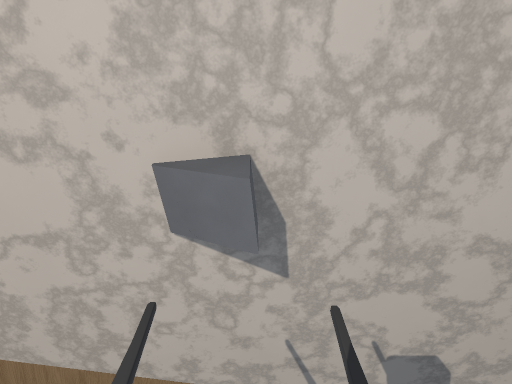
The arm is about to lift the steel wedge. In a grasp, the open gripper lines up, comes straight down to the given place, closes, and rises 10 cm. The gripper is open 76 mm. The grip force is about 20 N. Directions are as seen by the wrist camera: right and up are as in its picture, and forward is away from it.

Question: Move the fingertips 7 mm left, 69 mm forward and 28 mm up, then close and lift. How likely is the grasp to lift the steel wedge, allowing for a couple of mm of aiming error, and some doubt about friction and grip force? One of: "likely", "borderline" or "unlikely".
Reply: unlikely
